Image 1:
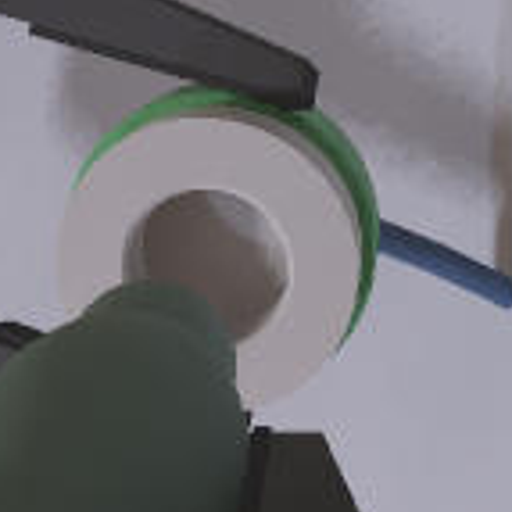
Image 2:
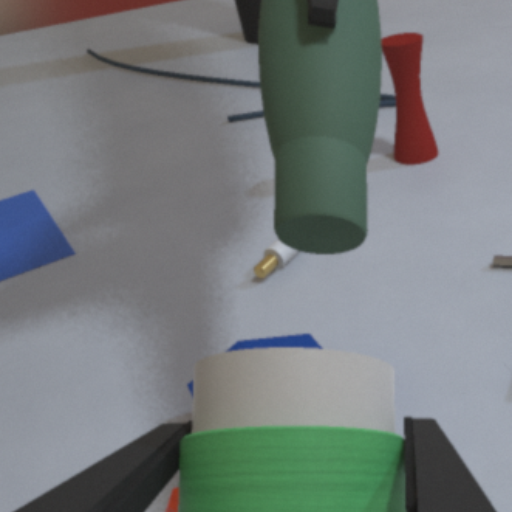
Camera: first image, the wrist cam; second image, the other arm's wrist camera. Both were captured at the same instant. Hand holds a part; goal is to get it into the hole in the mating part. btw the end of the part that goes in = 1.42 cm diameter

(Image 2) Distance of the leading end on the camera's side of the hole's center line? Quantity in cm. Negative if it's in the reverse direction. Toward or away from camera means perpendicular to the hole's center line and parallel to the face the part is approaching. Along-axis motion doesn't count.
0.2

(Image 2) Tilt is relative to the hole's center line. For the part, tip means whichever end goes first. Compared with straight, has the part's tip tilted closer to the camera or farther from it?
Closer to the camera.
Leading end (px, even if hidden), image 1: (153, 360)
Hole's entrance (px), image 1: (207, 270)
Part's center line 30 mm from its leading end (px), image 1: (105, 475)
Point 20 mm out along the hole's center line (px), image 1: (177, 318)
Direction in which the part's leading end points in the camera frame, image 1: [-0.06, -0.30, 0.95]
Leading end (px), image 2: (321, 235)
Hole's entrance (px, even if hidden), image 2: (297, 371)
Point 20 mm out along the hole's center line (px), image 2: (297, 244)
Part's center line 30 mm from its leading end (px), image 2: (321, 64)
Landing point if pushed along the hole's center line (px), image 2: (321, 369)
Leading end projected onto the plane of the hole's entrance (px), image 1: (187, 304)
